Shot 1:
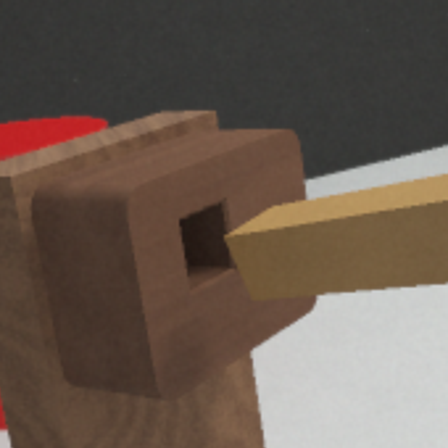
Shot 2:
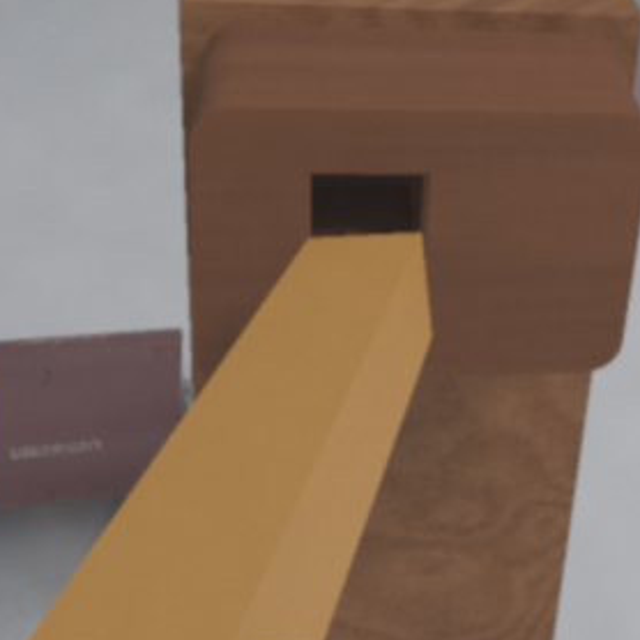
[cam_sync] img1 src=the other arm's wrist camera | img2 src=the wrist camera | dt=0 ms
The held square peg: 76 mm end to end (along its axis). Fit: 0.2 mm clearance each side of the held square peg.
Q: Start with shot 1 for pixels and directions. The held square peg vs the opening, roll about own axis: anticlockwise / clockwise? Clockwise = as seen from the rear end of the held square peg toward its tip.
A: anticlockwise
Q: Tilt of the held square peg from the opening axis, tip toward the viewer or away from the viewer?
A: away
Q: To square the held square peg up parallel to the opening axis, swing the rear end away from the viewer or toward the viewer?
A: away
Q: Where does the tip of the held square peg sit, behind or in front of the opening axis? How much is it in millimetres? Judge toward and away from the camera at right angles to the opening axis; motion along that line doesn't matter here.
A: 0.5 mm behind
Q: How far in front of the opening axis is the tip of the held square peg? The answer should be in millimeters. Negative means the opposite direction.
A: -0.5
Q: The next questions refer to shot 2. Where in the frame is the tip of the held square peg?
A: (371, 286)
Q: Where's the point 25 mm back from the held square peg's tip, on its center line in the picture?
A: (317, 393)
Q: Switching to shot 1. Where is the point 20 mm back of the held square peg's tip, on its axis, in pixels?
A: (338, 242)
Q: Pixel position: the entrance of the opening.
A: (209, 245)
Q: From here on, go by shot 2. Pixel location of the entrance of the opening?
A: (366, 224)
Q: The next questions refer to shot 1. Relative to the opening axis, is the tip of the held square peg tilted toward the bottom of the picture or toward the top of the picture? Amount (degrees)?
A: 7° down
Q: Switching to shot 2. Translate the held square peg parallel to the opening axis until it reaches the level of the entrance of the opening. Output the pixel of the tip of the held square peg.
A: (368, 231)
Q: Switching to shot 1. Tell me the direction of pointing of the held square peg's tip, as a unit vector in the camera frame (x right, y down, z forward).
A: [-0.66, 0.10, 0.75]
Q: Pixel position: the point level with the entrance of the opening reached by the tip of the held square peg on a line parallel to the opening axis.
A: (210, 250)
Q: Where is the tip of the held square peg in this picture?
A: (261, 253)
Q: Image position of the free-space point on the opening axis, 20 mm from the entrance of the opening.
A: (302, 250)
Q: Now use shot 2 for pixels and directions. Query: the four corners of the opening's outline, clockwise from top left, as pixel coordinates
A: (311, 177), (424, 177), (418, 268), (309, 270)
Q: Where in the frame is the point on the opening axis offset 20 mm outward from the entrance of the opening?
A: (372, 329)
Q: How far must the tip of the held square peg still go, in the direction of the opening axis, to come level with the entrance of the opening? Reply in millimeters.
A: 11.2 mm
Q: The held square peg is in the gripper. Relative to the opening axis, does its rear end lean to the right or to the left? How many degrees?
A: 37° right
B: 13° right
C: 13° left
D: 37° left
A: C
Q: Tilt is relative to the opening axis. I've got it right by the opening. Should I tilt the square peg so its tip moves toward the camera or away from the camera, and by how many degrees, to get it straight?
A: Tip toward the camera, 14°
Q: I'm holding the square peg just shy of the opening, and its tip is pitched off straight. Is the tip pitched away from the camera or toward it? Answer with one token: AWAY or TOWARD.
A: AWAY
